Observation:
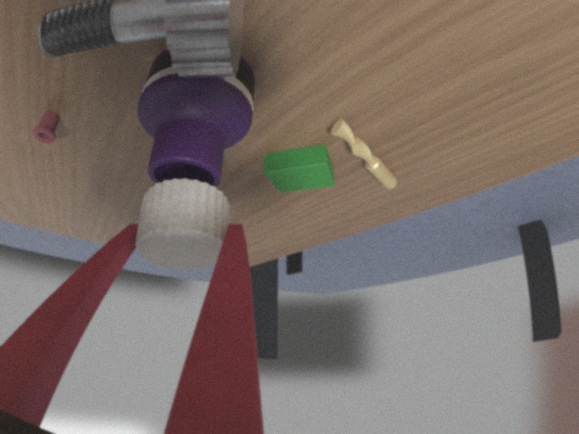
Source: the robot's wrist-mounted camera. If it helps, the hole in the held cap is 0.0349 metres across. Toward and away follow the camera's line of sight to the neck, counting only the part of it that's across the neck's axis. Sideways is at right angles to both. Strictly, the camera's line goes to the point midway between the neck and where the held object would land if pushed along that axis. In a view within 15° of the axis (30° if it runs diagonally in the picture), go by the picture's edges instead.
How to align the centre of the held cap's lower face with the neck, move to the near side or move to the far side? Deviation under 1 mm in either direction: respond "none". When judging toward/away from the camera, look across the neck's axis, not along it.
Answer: near side
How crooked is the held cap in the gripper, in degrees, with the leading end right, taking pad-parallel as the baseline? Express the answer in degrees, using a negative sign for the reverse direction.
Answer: -5
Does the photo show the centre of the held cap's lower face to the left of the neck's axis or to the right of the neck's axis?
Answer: right
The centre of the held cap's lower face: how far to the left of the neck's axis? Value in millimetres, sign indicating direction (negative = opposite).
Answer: -2.6
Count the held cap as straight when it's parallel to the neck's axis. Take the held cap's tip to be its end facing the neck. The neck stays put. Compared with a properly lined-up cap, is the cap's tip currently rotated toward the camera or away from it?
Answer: The tip is rotated 12° away from the camera.
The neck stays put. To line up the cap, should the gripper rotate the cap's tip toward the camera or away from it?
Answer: Rotate the tip 12° toward the camera.
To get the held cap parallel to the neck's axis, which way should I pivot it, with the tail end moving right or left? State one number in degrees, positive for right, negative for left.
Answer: -1
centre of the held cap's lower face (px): (185, 206)
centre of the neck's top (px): (183, 177)
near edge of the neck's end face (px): (186, 159)
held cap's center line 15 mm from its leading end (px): (183, 236)
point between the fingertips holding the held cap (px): (184, 229)
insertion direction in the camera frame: [0.00, -0.94, 0.33]
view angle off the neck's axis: 63 degrees
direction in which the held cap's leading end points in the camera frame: [-0.09, -0.86, 0.50]
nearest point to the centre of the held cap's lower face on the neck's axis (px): (180, 200)
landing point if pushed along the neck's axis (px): (188, 184)
